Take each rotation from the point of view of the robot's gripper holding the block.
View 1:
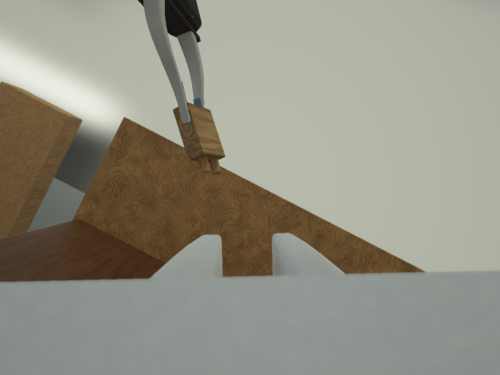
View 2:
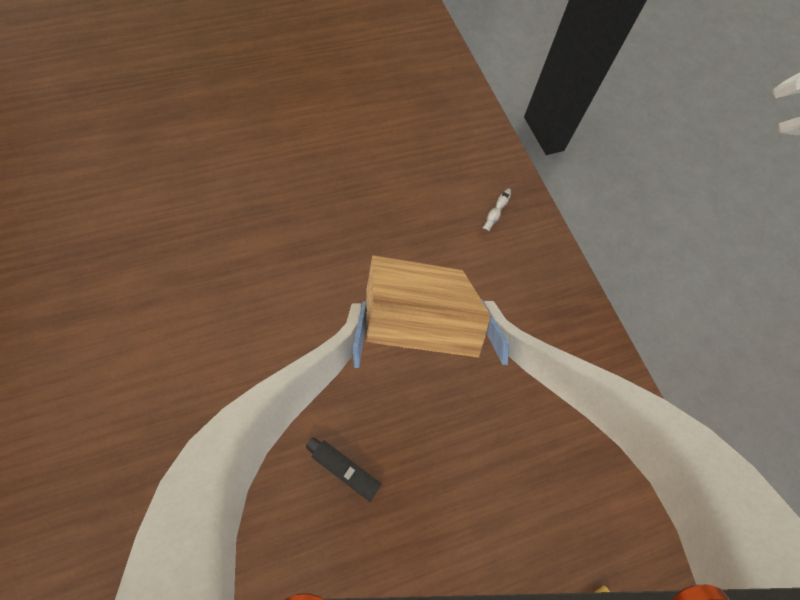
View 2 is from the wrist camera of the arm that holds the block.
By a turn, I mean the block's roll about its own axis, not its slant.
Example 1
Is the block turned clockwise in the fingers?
yes

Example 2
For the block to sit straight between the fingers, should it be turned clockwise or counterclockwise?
counterclockwise
